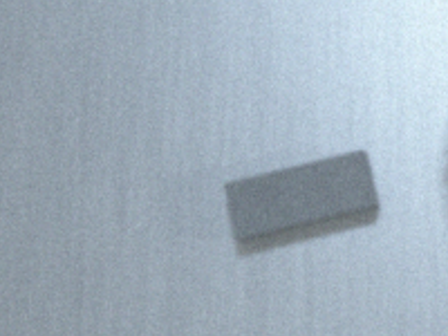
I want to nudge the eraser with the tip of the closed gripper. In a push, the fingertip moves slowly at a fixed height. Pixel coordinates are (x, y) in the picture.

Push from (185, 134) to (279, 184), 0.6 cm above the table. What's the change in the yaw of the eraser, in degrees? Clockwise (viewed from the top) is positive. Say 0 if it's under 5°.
-18
